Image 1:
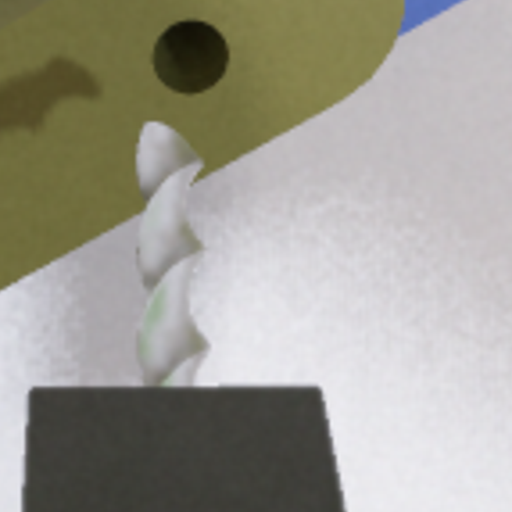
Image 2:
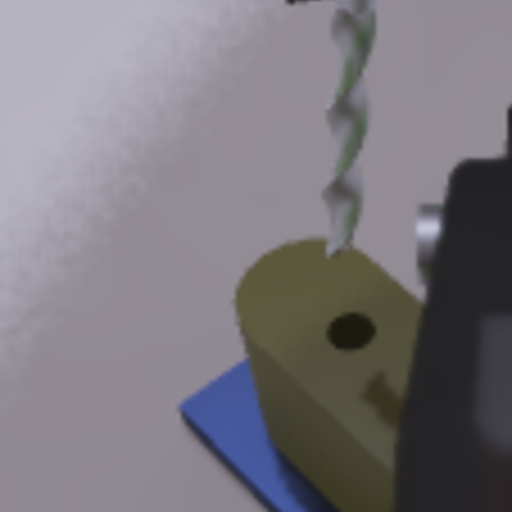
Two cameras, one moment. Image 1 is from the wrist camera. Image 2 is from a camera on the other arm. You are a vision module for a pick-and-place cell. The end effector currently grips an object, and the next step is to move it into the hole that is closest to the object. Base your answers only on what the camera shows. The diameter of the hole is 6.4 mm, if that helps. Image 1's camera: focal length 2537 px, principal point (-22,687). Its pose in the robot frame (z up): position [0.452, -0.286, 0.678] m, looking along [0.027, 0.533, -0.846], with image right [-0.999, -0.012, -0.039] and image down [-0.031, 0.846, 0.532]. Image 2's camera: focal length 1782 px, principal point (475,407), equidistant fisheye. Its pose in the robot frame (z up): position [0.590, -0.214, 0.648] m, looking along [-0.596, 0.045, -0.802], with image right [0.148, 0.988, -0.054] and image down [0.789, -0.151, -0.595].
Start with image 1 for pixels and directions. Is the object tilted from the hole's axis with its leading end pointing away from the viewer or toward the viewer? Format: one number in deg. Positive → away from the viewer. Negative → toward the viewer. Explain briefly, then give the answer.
Leading end at (169,144)
30 mm back along its center line: (174,357)
If it were straight, that would be at (180,299)
The difference has a component of 59.4 px away from the viewer
At about 13.51 px/mm, that's 59.4 / 13.51 = 4.4 mm
Its rear end leans asin(4.4 / 30) = 8° that way, so its leading end points toward the viewer
So: -8
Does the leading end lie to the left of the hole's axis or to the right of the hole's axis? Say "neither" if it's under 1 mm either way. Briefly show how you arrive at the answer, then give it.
Leading end at (169,144), hole at (190,57)
Gap along the axis ≈ 19.5 mm
Pushed straight in, it lands at (163,62)
Its miss has a component of 27.4 px to the left
Scale that way ≈ 11.96 px/mm
Offset = 27.4 / 11.96 = 2.3 mm
So: Left
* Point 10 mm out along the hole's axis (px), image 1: (194,97)
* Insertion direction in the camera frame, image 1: [0.04, -0.53, 0.85]
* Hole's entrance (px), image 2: (351,331)
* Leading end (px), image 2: (340,244)
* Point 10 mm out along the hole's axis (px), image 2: (342,281)
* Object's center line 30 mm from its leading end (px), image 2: (350,58)
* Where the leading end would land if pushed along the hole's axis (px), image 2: (357,344)
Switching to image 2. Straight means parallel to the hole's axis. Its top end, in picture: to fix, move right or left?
left
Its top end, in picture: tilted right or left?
right
